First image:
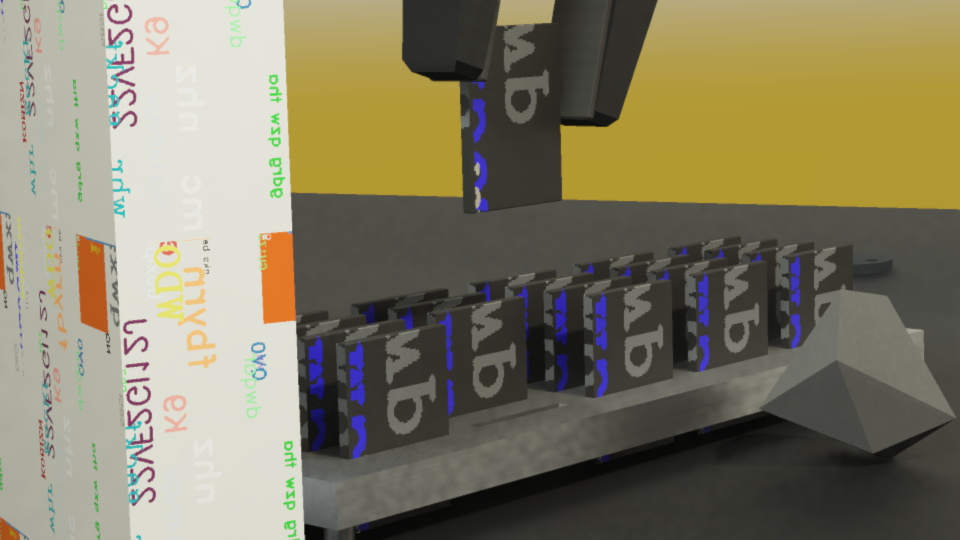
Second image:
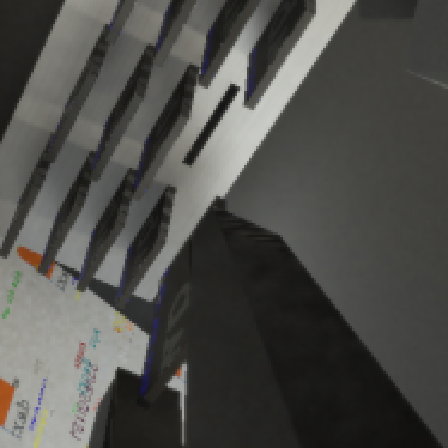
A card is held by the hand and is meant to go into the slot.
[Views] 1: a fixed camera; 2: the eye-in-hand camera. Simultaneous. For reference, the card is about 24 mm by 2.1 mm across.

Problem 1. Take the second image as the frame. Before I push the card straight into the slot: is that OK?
Yes. It's lined up and straight, so guide it straight in.
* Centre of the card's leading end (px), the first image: [513, 206]
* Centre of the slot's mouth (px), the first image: [519, 414]
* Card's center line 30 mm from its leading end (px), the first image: [509, 36]
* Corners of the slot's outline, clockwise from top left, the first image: [468, 425], [558, 403], [568, 404], [479, 427]
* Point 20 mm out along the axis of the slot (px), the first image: [517, 304]
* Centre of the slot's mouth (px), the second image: [210, 126]
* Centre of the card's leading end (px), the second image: [192, 240]
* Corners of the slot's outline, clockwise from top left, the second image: [231, 82], [241, 87], [191, 166], [181, 162]
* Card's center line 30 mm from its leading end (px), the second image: [172, 361]
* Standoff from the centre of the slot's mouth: 38 mm
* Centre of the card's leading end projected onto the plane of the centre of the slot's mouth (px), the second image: [210, 126]
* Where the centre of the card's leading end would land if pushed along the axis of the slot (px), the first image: [519, 415]
